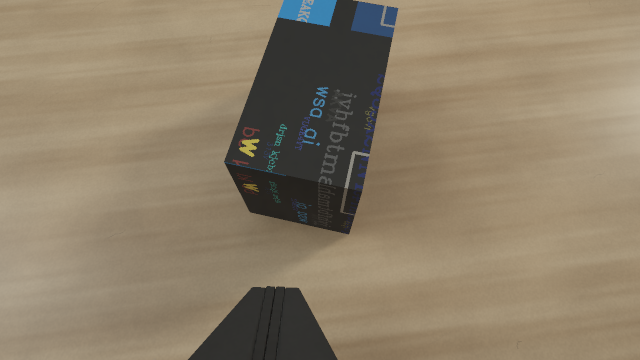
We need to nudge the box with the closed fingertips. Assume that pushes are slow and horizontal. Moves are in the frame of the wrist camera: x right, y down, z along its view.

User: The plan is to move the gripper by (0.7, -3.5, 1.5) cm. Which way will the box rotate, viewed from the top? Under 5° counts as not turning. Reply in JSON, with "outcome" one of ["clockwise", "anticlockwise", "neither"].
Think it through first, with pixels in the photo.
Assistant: The push goes from (276, 306) to (305, 167).
In the photo, it goes mostly up.
The center of mass is at (319, 116). Projected to the push's height, it's at (319, 103).
The push's line passes through the center of mass.
Pushing up, through the center of mass, slides it with almost no turn.
Answer: {"outcome": "neither"}
